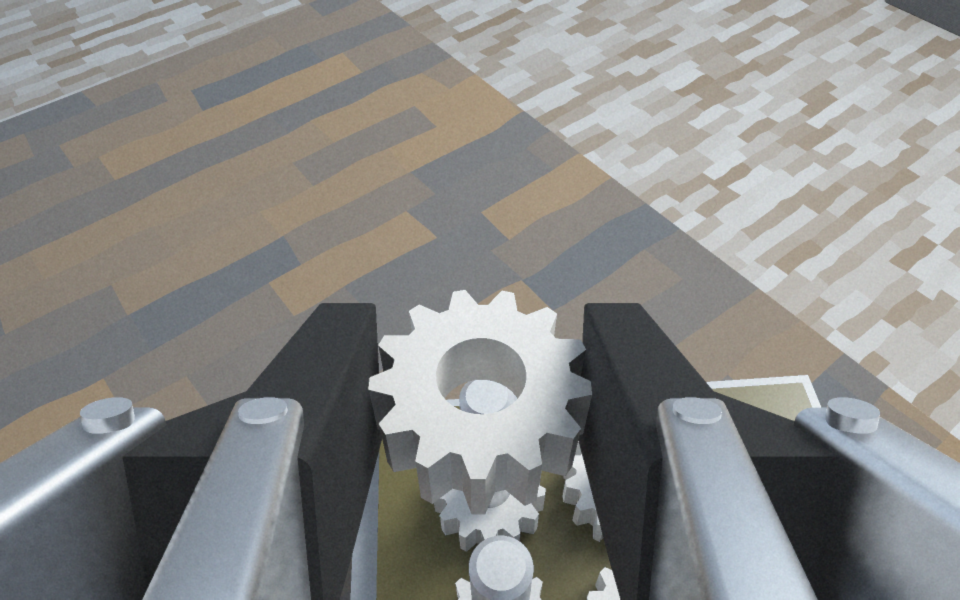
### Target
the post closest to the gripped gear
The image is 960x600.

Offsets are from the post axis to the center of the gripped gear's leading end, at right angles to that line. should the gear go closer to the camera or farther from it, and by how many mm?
closer to the camera, 9.8 mm

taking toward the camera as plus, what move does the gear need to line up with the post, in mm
+9.8 mm

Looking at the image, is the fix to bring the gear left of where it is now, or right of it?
The fix is to bring it right.

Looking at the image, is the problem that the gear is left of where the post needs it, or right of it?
It's left of it.

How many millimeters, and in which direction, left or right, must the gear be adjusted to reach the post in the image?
3.2 mm, right
